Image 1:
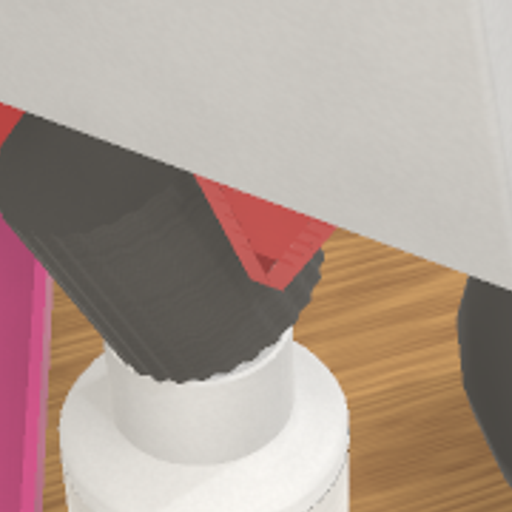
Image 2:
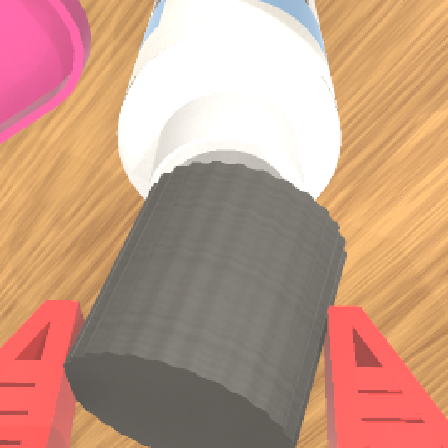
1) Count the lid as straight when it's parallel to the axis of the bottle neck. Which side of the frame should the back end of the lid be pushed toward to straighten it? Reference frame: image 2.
Right
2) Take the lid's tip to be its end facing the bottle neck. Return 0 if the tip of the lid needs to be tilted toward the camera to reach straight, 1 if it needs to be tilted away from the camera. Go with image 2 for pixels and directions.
1
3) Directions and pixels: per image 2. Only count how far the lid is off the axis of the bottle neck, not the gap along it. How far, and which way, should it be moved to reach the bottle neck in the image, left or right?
3.2 mm left
